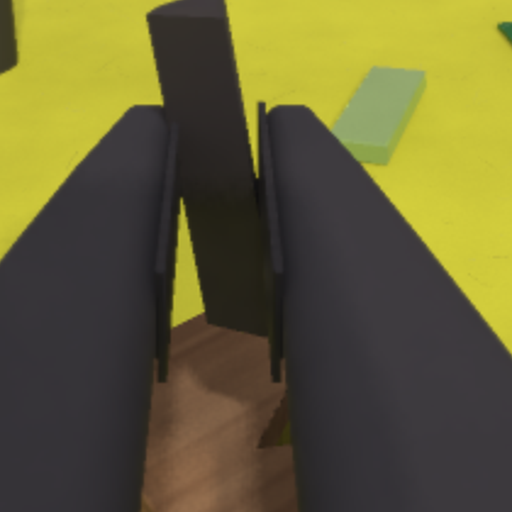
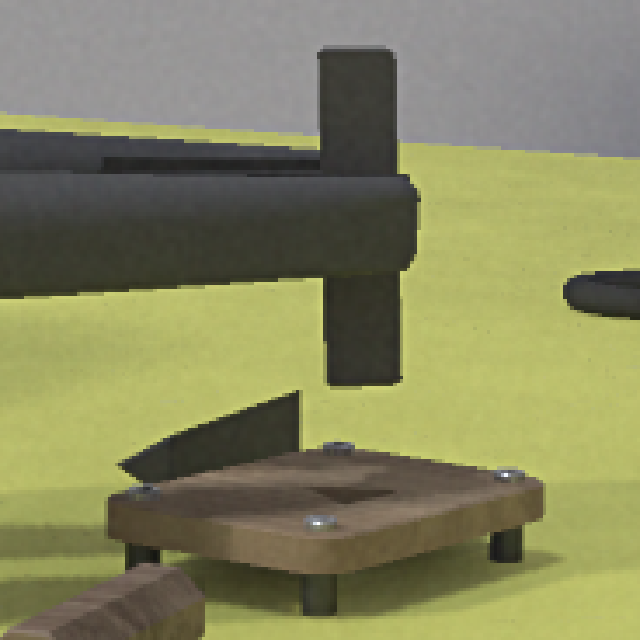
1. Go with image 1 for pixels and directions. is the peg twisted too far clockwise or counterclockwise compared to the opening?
clockwise
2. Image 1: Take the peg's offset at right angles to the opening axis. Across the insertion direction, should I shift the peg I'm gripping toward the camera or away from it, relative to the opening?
I should shift it toward the camera.
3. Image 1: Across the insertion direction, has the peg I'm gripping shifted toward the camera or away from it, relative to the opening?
It has shifted away from the camera.
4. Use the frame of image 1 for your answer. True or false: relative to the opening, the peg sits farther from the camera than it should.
True
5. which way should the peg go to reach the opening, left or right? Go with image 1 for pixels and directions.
right
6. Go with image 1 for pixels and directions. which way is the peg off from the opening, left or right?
left
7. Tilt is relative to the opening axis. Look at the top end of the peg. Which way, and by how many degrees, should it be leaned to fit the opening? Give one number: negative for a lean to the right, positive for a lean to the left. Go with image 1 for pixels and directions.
-5.6°
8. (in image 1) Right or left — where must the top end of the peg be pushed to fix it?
It must be pushed to the right.
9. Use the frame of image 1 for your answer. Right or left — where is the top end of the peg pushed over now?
It is pushed over to the left.
